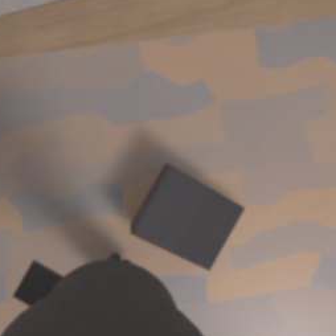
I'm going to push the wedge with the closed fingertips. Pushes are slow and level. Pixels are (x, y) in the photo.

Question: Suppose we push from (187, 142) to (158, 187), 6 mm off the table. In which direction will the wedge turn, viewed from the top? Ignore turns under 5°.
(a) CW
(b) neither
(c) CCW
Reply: c
